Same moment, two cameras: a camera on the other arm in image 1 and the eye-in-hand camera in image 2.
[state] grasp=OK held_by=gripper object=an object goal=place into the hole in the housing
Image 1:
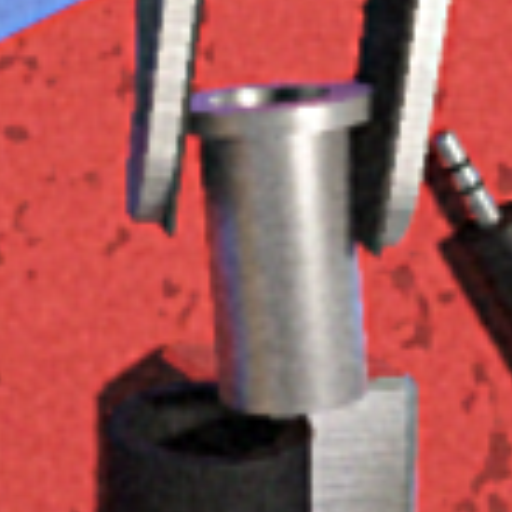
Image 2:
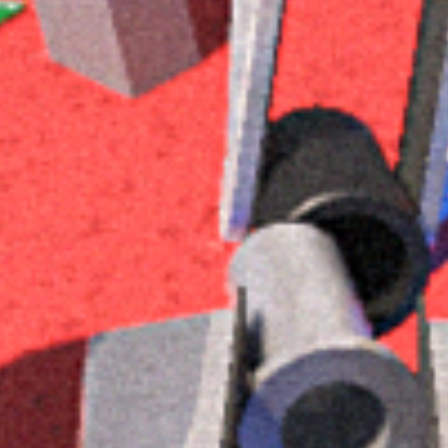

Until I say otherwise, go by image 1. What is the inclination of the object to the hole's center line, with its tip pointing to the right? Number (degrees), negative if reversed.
+5
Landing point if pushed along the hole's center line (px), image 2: (282, 264)
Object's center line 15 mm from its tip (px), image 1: (279, 218)
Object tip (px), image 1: (292, 390)
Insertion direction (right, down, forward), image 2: [-0.01, -0.20, 0.98]
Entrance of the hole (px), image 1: (208, 420)
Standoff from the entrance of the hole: 3 mm
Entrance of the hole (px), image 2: (349, 271)
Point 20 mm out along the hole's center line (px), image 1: (208, 197)

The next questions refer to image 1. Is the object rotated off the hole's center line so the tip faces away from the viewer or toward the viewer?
Toward

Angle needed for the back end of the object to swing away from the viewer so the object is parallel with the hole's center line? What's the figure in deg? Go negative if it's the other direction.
-6
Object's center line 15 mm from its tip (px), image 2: (312, 360)
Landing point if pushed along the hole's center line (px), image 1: (292, 421)
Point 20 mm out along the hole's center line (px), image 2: (381, 363)
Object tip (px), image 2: (285, 276)

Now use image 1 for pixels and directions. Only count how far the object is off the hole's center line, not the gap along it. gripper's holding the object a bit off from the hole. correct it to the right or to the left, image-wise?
to the left

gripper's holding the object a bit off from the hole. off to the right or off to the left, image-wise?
to the right
